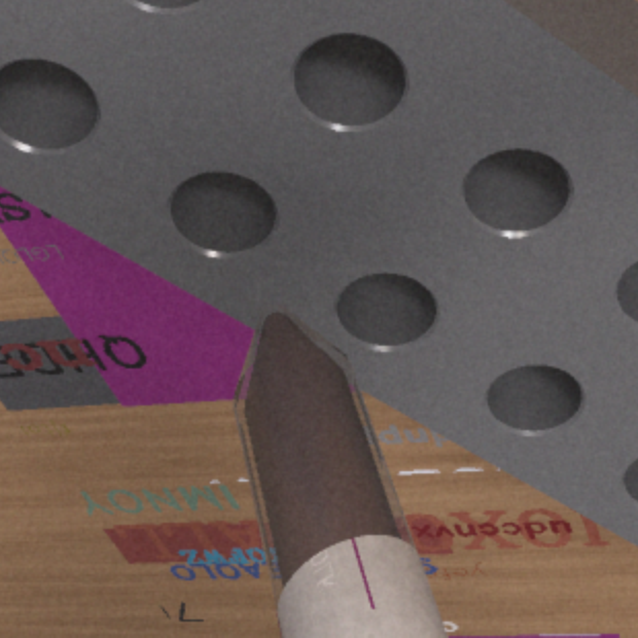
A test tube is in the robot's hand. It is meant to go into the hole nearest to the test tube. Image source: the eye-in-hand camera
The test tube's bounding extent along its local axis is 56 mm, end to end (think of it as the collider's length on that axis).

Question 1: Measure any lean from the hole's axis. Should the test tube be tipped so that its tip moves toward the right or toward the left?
Its tip should move toward the right.

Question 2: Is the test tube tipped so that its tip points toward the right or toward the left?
Its tip points toward the left.

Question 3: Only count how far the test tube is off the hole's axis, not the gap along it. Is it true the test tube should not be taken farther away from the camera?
Yes

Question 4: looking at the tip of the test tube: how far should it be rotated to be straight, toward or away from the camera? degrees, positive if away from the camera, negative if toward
-7.5°

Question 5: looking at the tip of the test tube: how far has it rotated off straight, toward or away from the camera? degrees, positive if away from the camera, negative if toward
+7.5°

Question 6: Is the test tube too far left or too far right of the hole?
left

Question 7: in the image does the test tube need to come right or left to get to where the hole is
right

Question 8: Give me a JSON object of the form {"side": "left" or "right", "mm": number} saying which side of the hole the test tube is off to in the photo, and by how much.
{"side": "left", "mm": 4.1}
